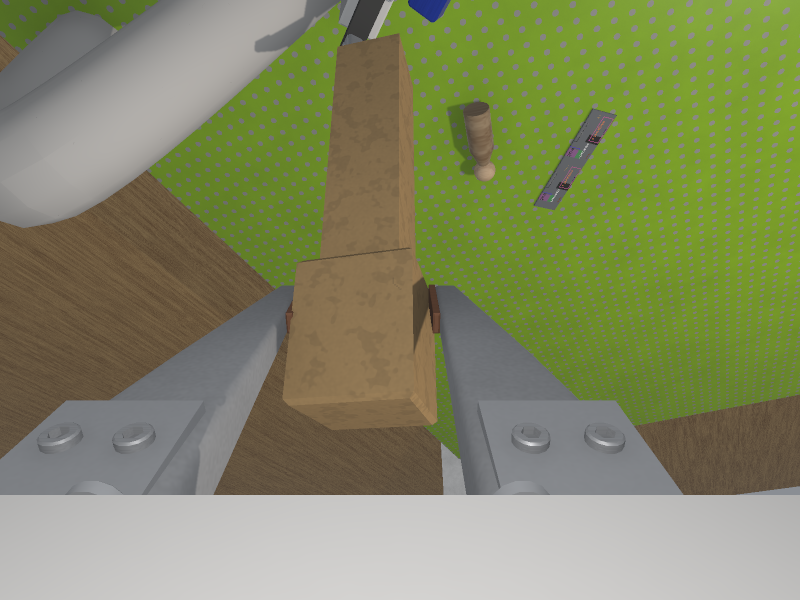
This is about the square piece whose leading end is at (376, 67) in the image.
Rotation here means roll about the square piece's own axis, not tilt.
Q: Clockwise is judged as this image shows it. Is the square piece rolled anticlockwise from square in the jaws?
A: yes
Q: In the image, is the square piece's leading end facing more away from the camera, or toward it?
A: away
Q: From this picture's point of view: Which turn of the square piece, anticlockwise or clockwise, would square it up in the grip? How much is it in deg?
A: 13° clockwise
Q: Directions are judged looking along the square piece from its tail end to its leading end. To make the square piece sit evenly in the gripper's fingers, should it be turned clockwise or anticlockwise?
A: clockwise
